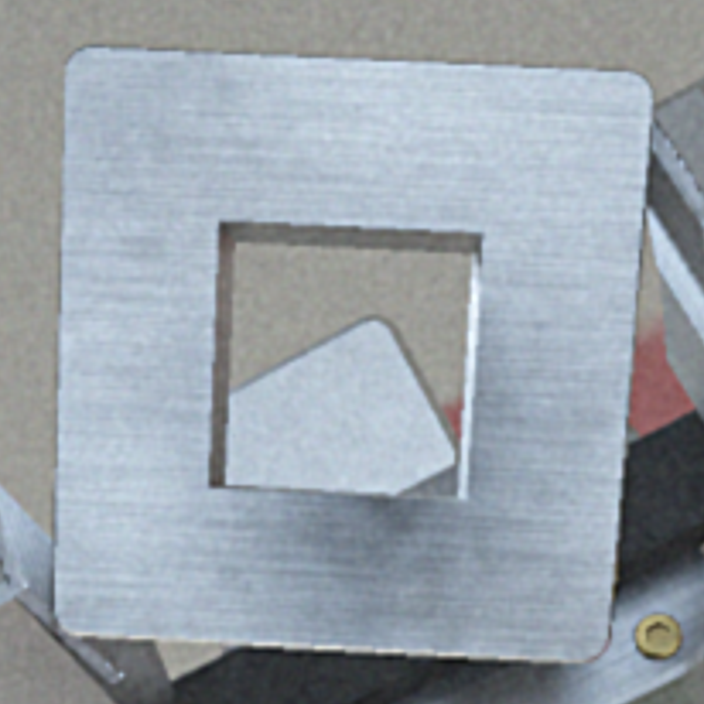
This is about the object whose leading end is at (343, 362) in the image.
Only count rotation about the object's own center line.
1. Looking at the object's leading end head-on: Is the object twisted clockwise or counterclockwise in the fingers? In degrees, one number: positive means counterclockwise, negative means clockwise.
-30
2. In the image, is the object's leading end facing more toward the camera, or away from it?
Toward
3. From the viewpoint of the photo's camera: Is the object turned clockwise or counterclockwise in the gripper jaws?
Clockwise
